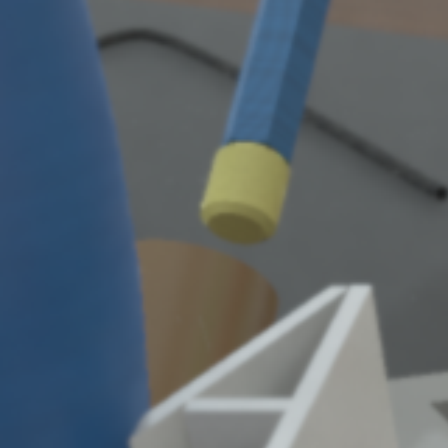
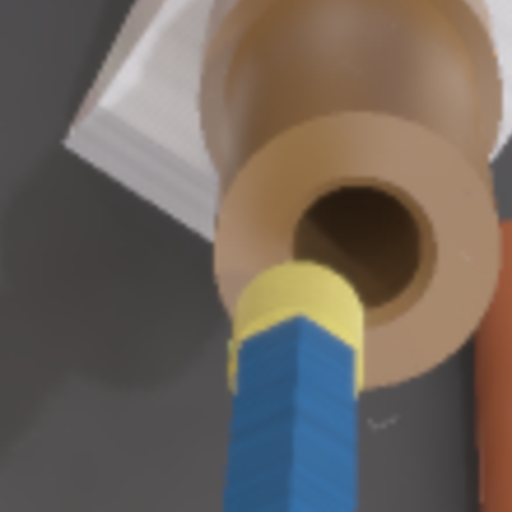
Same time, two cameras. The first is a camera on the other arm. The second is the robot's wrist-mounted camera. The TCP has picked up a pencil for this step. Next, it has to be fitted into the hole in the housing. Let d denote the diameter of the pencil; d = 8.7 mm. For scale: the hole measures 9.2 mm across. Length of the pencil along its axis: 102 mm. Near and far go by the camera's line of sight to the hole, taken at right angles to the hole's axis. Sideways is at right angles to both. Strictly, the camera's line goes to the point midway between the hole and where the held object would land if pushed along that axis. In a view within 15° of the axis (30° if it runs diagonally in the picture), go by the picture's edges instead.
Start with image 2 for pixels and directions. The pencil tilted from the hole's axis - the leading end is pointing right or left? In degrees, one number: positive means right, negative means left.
+1
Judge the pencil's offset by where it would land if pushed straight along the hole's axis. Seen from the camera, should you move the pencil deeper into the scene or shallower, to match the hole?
Shallower
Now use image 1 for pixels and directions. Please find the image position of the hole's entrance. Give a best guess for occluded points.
(188, 288)
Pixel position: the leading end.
(236, 229)
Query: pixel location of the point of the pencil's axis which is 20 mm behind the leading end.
(271, 94)
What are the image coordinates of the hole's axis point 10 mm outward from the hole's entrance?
(206, 214)
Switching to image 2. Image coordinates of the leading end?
(299, 319)
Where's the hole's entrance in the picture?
(357, 253)
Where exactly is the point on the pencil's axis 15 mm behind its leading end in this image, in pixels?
(294, 405)
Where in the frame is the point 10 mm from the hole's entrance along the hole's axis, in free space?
(359, 305)
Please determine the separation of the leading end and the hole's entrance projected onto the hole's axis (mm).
10
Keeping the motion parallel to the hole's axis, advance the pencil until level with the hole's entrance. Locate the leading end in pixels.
(299, 266)
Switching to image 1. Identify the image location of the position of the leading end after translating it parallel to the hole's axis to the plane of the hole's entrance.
(219, 303)
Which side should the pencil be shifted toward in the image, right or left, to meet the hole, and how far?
Left, 4 mm
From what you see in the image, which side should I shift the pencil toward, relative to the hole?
The left
